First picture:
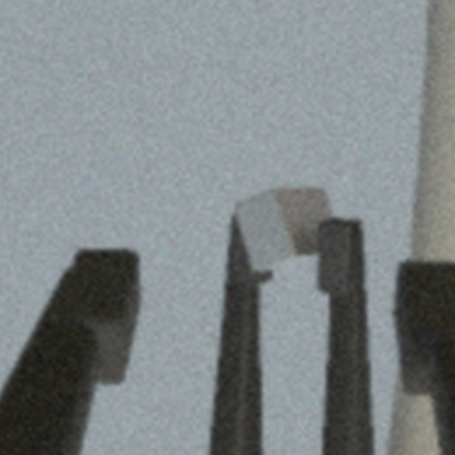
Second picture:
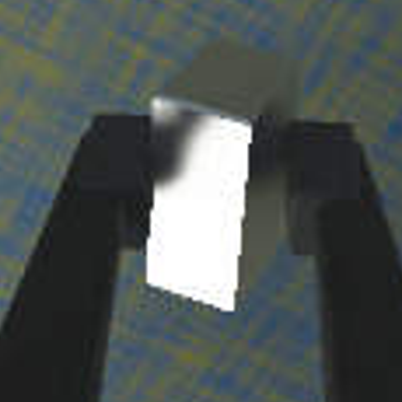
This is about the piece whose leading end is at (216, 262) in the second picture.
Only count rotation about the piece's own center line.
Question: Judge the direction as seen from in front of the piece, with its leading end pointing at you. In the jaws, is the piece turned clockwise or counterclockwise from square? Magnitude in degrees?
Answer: Counterclockwise, 23°
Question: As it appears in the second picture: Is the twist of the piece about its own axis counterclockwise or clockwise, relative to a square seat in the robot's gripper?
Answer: Clockwise
